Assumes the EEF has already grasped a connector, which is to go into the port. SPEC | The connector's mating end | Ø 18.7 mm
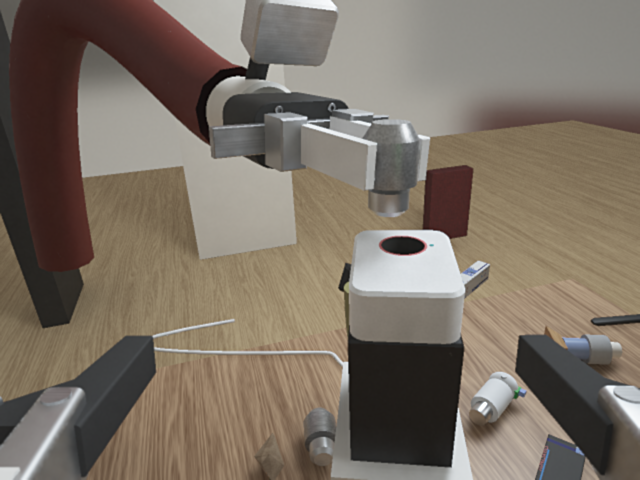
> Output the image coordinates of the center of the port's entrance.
(402, 245)
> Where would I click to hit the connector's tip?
(388, 212)
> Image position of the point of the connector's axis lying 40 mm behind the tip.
(391, 124)
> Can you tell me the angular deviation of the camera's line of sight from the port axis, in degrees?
64.5°
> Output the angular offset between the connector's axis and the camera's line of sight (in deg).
71.2°
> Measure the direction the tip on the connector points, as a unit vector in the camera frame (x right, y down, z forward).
[0.02, 0.93, 0.38]
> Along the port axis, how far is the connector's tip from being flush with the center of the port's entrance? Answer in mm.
10.0 mm
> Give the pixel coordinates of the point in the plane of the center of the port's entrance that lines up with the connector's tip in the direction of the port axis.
(387, 232)
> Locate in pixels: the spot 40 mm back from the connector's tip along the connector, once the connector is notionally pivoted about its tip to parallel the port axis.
(389, 124)
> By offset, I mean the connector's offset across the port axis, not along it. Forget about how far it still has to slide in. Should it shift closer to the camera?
Yes
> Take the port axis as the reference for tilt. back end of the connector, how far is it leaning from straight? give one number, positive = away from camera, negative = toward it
+2.7°
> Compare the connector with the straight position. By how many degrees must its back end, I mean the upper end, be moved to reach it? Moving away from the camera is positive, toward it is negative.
-2.7°
